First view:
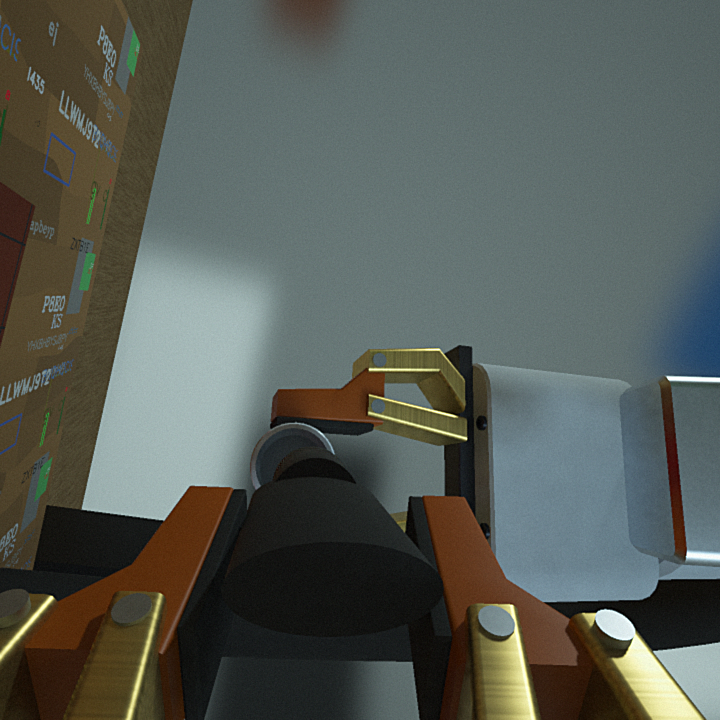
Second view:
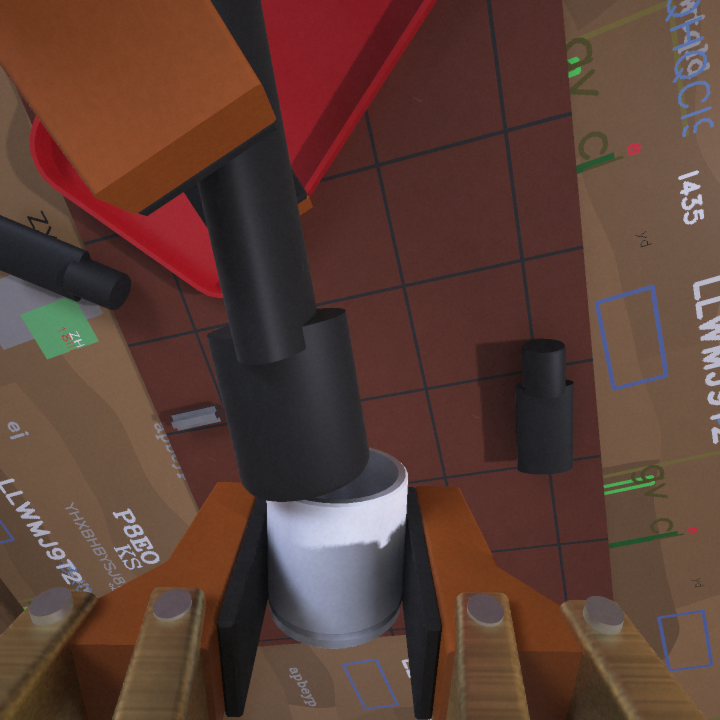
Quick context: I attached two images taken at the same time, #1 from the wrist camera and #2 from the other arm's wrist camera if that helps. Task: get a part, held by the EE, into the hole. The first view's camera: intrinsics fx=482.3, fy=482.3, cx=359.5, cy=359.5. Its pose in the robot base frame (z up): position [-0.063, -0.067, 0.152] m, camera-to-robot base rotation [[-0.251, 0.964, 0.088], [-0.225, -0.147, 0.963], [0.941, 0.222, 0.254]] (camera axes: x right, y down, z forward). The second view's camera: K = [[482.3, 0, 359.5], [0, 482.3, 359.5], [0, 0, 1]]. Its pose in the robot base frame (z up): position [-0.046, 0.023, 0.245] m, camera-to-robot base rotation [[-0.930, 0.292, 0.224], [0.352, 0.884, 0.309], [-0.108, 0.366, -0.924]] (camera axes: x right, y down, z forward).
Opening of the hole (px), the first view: (293, 465)
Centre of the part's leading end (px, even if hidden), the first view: (310, 483)
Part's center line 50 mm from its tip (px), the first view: (323, 537)
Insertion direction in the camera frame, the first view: [-0.14, 0.25, 0.96]
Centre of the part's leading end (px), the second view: (307, 469)
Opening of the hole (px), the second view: (337, 469)
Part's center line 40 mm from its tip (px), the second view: (255, 213)
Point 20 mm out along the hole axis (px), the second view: (339, 356)
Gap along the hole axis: 2 mm
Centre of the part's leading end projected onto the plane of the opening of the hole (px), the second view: (307, 482)
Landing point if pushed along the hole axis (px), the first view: (309, 483)

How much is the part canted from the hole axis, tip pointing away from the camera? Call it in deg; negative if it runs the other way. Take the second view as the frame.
1

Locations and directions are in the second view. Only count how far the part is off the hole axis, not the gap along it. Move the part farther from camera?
Yes

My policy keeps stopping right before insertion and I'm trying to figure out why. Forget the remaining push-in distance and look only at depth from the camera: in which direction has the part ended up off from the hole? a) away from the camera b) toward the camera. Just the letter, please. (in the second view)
b

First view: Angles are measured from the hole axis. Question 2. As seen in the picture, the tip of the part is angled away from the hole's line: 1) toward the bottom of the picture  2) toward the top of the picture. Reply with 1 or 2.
2
